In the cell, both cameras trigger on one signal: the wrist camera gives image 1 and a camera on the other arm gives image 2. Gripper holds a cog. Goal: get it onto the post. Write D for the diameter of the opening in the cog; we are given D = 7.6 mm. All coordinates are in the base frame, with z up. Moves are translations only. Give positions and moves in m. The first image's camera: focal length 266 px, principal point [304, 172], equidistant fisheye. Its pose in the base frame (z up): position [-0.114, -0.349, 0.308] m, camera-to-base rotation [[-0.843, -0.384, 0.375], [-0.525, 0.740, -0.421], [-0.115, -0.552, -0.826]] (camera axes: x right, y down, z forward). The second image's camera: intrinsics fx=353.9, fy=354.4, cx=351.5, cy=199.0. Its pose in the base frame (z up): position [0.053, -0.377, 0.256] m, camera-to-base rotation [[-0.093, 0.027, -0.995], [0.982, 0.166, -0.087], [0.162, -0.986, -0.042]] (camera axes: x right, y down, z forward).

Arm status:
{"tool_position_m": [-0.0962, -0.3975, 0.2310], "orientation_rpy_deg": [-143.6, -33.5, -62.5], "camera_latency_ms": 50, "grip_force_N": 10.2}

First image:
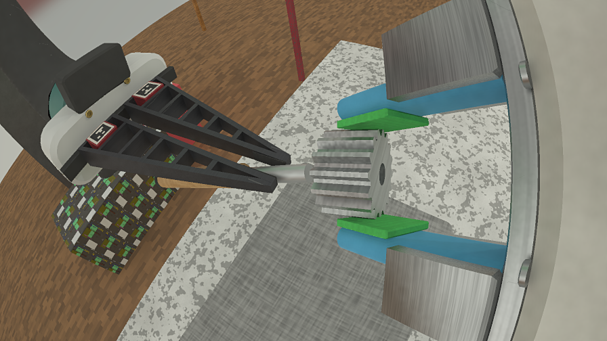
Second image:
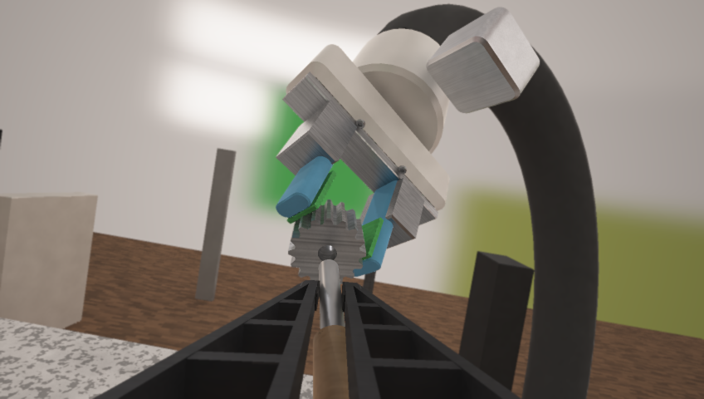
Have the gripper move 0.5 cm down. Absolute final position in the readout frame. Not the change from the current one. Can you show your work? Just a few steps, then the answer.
Now at [-0.0962, -0.3975, 0.2310]
Move by [0.0000, 0.0000, -0.0050]
x: -0.0962 + 0.0000 = -0.0962
y: -0.3975 + 0.0000 = -0.3975
z: 0.2310 - 0.0050 = 0.2260
So: [-0.0962, -0.3975, 0.2260]
